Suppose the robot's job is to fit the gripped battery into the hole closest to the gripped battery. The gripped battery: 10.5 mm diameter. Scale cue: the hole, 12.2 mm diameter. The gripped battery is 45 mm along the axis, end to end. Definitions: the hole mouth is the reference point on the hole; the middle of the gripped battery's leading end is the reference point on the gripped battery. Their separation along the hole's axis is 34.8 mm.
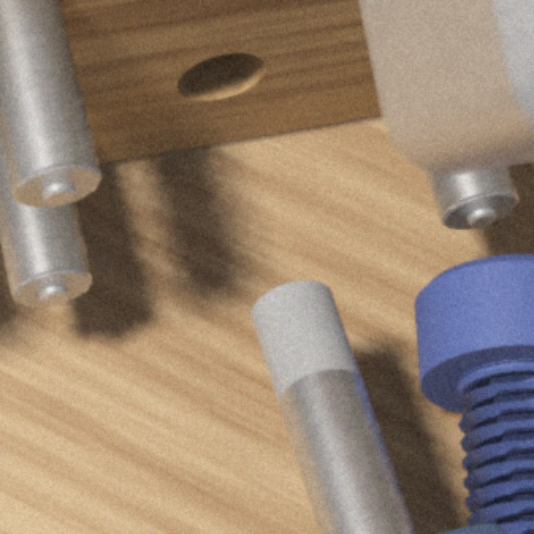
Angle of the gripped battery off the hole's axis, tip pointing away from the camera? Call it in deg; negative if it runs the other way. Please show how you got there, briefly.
If it were straight, the gripped battery would be seen about 68° from end-on
It's seen about 58° from end-on
Its rear end leans 68 - 58 = 10° closer to the camera, so its tip points farther from the camera
Final answer: 10
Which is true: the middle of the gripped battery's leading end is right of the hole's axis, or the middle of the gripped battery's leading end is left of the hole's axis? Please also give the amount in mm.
right, 0.8 mm
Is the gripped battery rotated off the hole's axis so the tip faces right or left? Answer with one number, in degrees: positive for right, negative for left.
-2
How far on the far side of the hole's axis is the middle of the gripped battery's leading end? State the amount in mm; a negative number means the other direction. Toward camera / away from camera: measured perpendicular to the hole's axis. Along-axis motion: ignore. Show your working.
Tip at (291, 303), hole at (221, 77)
Gap along the axis ≈ 34.8 mm
Pushed straight in, it lands at (224, 64)
Its miss has a component of 11.6 px closer to the camera
Scale that way ≈ 3.52 px/mm
Offset = 11.6 / 3.52 = 3.3 mm
Final answer: -3.3
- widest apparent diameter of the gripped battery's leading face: 81 px
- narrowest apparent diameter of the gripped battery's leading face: 43 px
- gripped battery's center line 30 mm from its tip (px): (362, 516)
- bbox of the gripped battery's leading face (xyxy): [252, 278, 330, 327]
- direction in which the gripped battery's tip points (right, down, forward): [-0.21, -0.72, 0.66]
